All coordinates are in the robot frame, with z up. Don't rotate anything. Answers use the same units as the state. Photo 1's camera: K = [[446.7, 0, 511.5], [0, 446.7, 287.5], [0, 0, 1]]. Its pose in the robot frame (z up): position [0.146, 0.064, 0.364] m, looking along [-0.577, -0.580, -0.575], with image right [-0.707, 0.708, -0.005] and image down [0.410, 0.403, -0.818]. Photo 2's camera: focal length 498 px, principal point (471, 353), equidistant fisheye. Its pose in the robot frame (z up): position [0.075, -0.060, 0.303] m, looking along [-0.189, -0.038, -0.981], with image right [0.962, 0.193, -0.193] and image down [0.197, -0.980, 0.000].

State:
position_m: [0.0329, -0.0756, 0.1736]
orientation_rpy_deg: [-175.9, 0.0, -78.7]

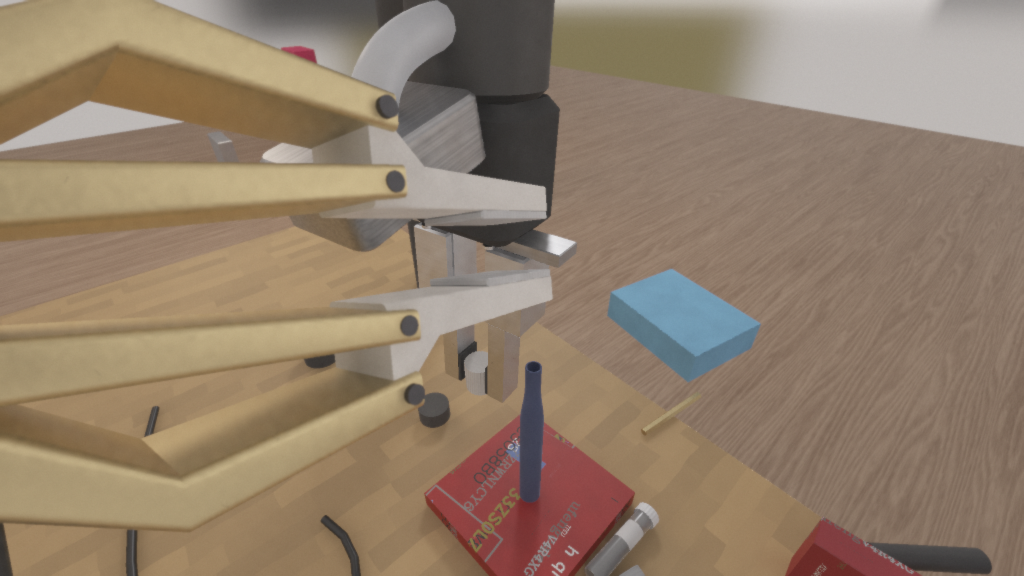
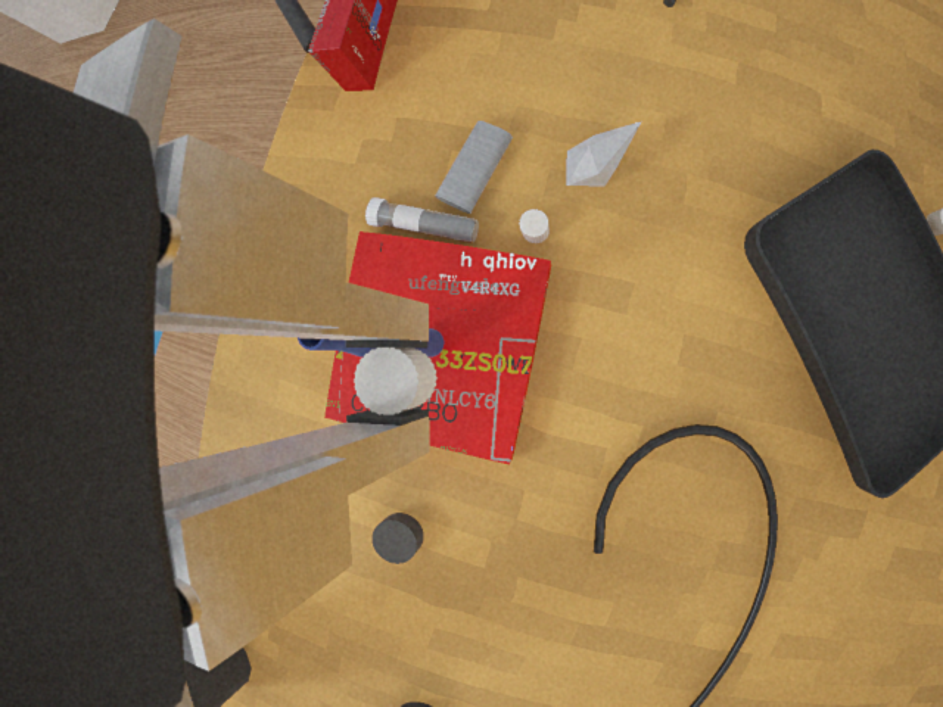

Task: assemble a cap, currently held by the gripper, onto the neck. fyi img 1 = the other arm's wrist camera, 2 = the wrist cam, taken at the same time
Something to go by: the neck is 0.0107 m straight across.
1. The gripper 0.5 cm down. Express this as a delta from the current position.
[0.0000, 0.0000, -0.0050]

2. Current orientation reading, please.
[-175.9, 0.0, -78.7]
